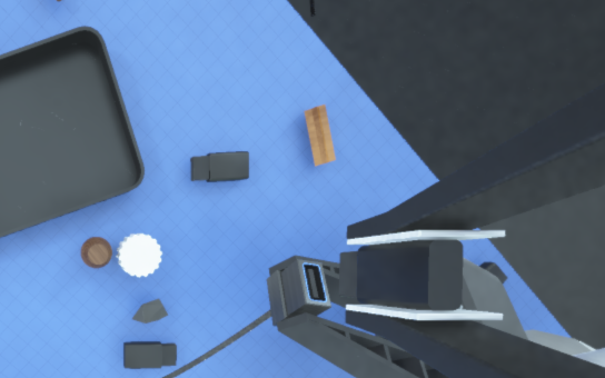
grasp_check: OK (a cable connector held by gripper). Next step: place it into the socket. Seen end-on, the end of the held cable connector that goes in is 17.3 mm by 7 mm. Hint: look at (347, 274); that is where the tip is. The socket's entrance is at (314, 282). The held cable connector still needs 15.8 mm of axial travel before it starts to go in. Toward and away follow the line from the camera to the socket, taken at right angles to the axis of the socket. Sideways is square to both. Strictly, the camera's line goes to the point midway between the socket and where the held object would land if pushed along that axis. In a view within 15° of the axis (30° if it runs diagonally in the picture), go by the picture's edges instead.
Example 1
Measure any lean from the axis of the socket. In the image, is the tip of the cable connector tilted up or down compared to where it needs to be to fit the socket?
up
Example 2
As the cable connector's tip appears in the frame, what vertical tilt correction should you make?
Tip tilted down
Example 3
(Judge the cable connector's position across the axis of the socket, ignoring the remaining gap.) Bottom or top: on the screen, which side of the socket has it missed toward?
bottom
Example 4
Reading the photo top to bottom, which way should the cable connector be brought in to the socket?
Toward the top
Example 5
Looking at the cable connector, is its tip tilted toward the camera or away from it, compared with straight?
away
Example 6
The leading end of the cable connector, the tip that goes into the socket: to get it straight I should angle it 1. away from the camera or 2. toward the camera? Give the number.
2
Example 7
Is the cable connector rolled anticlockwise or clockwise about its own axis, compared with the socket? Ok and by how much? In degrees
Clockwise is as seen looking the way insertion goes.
7° anticlockwise
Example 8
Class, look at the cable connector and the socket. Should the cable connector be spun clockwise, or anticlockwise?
clockwise
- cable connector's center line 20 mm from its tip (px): (386, 274)
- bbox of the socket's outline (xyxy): [303, 263, 326, 301]
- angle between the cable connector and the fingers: 0°
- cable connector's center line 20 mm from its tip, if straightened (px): (389, 247)
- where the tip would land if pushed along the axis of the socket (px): (321, 291)
